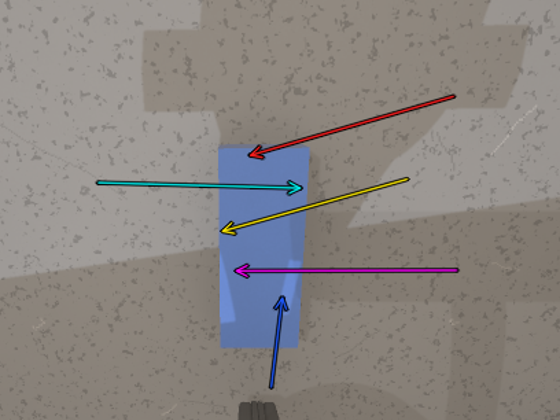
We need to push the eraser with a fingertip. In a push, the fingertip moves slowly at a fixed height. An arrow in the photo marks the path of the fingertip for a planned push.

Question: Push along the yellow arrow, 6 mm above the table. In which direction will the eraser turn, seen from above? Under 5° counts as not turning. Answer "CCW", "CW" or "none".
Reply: CCW
